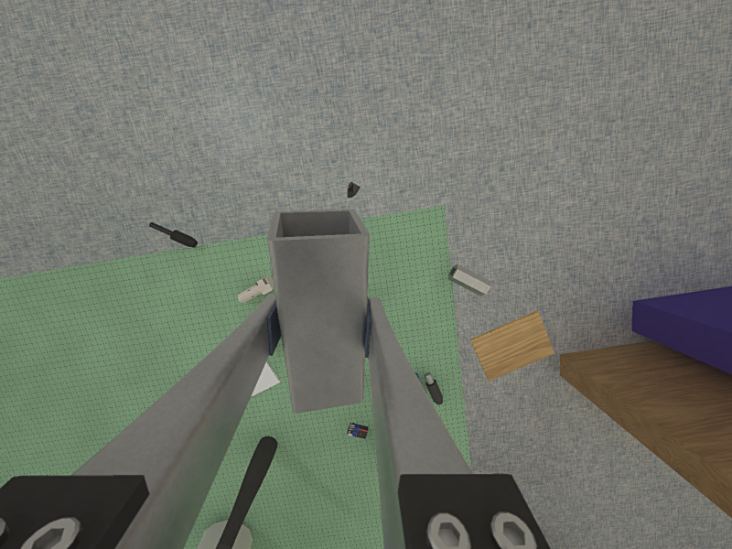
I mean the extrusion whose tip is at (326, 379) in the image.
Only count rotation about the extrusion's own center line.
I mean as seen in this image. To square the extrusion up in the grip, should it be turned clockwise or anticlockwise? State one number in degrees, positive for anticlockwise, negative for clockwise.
-10
